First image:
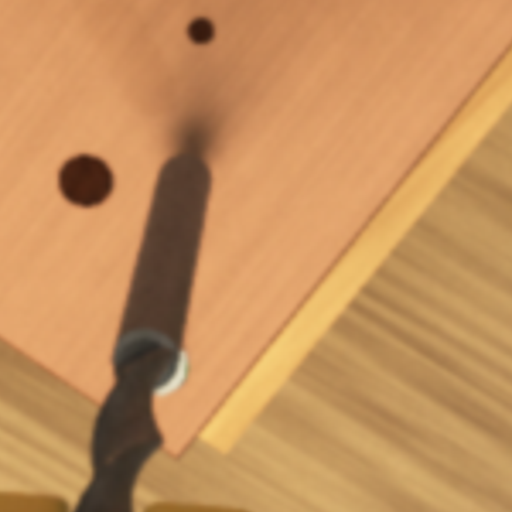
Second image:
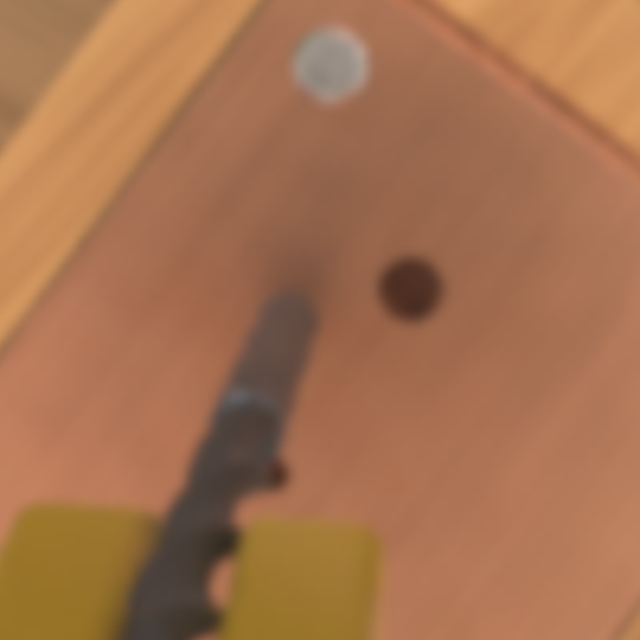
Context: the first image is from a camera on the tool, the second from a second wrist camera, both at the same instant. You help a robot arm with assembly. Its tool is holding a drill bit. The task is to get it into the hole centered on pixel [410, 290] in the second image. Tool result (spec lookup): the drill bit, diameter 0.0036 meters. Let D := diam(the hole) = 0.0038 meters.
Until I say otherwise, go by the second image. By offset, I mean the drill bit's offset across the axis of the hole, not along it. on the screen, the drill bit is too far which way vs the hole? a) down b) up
a
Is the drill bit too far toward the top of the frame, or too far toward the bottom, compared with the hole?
Too far toward the bottom
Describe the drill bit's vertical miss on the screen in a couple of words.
Too far down
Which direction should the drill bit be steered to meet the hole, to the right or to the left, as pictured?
It should be steered to the right.
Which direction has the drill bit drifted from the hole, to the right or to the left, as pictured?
It has drifted to the left.
